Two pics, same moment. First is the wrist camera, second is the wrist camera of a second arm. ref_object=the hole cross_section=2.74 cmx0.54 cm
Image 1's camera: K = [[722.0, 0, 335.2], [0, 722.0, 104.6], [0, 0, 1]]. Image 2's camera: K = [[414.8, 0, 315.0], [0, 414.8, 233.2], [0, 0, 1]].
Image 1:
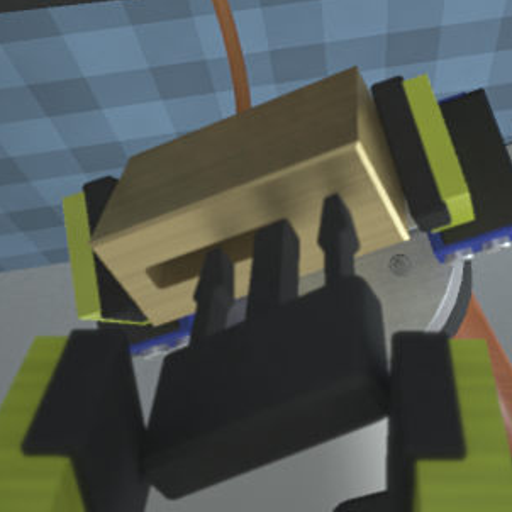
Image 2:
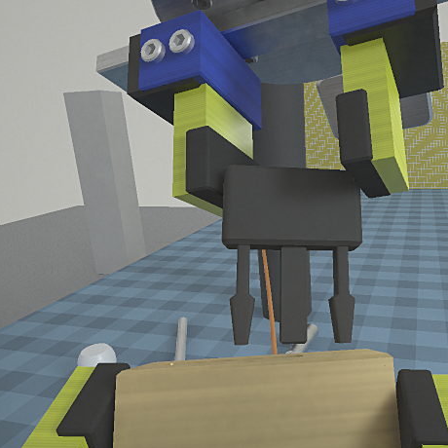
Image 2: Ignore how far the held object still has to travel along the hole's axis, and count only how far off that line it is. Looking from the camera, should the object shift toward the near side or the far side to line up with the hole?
Near side
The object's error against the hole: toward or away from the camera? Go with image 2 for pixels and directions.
Away
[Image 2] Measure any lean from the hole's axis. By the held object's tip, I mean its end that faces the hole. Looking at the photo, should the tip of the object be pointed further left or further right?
It should be pointed further right.
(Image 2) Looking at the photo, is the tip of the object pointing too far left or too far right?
It's pointing too far left.
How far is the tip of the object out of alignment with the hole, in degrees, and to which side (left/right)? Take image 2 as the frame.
2 degrees, left
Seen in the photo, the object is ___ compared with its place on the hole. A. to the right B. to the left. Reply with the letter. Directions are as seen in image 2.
A
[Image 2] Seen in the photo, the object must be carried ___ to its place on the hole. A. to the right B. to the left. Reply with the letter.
B
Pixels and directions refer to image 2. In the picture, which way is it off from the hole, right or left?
right
